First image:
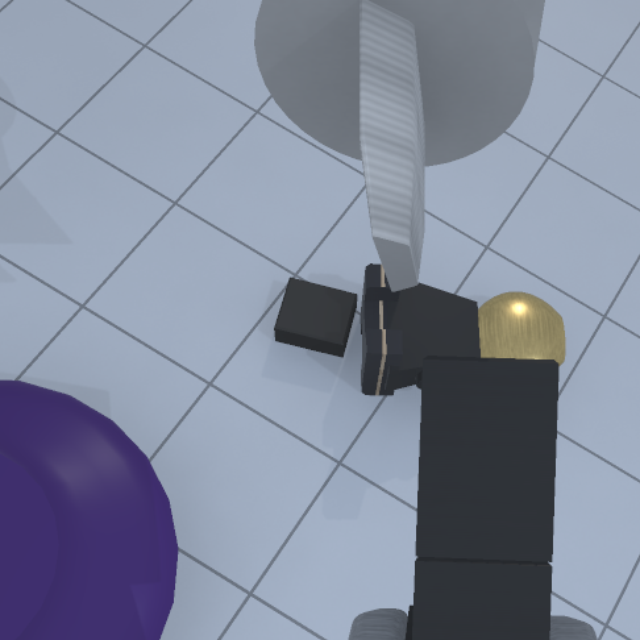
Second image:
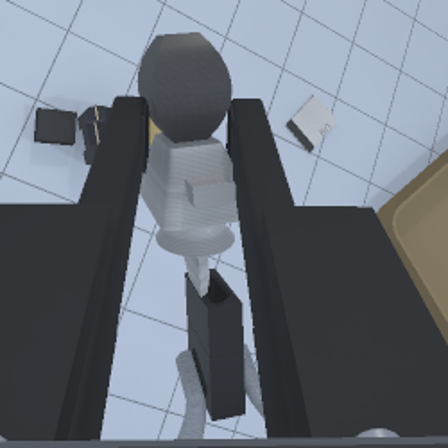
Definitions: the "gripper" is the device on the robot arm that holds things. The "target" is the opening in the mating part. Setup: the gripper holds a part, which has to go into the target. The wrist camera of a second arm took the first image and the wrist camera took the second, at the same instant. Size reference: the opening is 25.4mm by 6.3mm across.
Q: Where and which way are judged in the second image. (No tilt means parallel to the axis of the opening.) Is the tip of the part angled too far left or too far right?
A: Too far right
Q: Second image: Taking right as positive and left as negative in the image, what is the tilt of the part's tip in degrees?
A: 2°
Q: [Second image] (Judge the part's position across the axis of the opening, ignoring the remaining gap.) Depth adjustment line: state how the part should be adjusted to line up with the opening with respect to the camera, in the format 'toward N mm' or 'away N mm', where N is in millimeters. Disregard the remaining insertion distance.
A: away 16.6 mm
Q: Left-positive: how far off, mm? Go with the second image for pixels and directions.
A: 4.2 mm
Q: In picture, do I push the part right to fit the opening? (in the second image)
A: Yes
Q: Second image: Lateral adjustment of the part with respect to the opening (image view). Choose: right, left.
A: Right
